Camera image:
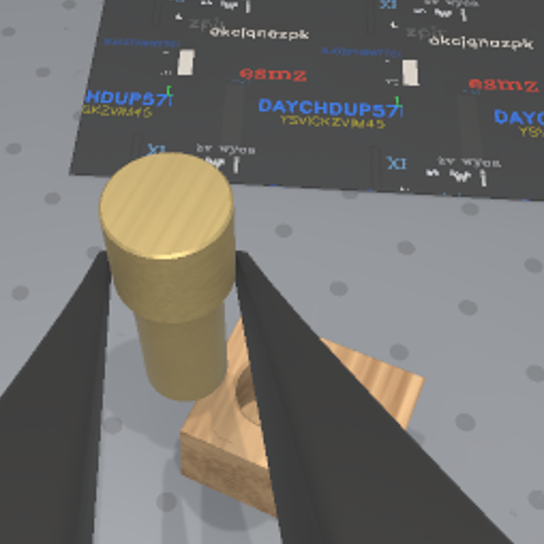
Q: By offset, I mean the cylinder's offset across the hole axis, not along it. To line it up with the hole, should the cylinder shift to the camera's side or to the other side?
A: the other side

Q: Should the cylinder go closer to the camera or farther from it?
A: Farther

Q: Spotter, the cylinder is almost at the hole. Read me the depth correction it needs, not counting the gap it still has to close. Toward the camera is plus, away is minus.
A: -2.6 mm

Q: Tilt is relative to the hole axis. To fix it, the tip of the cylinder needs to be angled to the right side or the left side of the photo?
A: It needs to be angled to the left side.

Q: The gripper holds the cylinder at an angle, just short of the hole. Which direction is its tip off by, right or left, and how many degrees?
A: Right, 3 degrees

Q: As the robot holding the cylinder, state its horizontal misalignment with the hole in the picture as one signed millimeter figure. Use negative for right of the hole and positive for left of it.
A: +20.3 mm

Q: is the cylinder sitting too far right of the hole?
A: no

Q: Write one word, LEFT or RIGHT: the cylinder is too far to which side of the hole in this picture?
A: LEFT
